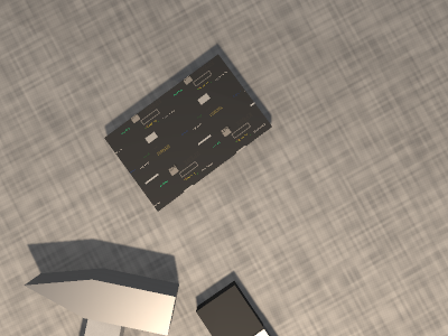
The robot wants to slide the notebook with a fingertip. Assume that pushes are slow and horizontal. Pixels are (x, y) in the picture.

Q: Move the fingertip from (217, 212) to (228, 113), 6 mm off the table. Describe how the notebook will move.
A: It slides, and turns counterclockwise by about 30° (seen from above).
